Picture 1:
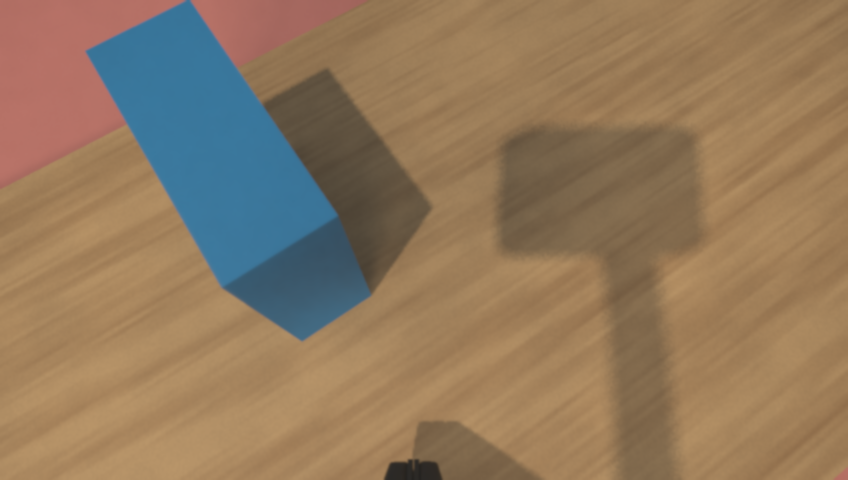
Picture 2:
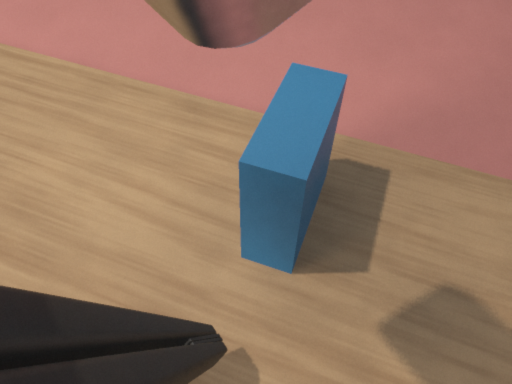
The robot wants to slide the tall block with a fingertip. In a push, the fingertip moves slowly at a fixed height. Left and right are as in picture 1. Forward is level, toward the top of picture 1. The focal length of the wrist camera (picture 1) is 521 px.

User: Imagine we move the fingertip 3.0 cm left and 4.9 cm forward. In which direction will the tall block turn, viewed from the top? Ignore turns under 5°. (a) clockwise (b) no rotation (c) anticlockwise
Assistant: b
